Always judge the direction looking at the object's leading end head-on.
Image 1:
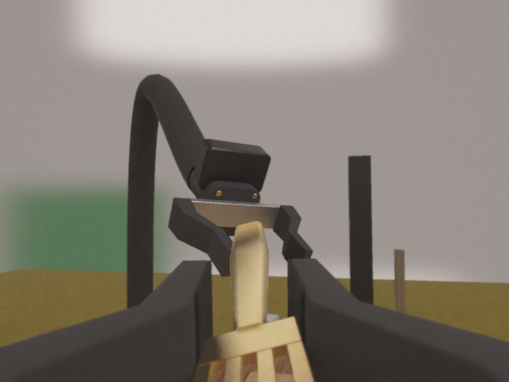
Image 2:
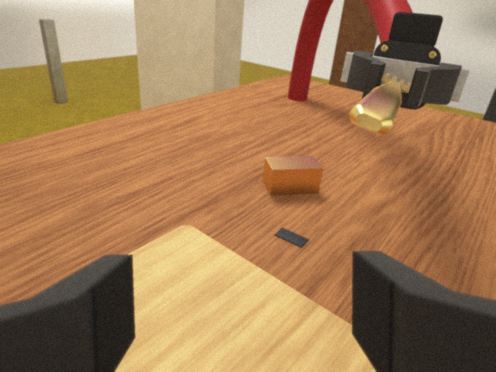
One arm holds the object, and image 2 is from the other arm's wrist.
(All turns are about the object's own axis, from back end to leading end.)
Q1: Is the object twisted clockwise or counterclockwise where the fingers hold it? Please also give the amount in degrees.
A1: clockwise, 13°
